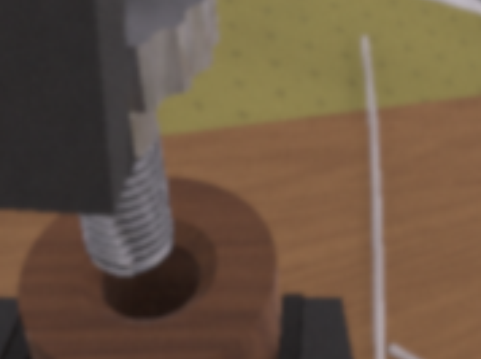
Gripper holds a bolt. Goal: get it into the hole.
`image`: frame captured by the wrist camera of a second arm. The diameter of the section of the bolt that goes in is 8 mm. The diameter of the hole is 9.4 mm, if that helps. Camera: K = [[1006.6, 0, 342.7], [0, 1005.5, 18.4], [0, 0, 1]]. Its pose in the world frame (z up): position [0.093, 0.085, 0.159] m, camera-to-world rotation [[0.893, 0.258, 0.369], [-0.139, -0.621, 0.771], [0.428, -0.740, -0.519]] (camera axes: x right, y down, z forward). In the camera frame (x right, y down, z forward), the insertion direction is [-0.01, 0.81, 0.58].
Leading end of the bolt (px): (130, 243)
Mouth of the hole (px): (149, 267)
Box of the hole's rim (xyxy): [98, 229, 199, 308]
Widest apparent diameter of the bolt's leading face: 85 px
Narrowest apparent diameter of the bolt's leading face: 61 px
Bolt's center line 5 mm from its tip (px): (124, 205)
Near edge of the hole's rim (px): (156, 306)
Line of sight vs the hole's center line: 41°
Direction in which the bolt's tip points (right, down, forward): [-0.01, 0.81, 0.59]
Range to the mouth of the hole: 9.9 cm
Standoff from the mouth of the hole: 2.7 mm
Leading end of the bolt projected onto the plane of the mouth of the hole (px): (134, 262)

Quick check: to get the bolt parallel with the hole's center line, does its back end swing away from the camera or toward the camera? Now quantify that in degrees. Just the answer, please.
0°

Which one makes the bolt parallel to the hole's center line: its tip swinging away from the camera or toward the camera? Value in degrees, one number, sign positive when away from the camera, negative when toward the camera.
0

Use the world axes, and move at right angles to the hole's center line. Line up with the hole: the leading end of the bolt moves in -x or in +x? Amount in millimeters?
+x, 1.3 mm

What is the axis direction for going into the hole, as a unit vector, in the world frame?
[0.42, -0.05, -0.91]

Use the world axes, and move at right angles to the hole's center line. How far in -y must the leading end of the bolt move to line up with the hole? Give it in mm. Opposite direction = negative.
+0.8

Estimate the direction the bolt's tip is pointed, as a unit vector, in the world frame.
[0.42, -0.05, -0.91]

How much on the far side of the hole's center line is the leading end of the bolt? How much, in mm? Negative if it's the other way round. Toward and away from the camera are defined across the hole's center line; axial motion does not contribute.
+1.0

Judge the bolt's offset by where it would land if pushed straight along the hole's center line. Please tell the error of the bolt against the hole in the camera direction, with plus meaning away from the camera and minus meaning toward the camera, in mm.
+1.0 mm

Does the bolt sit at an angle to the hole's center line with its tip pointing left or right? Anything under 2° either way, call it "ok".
ok
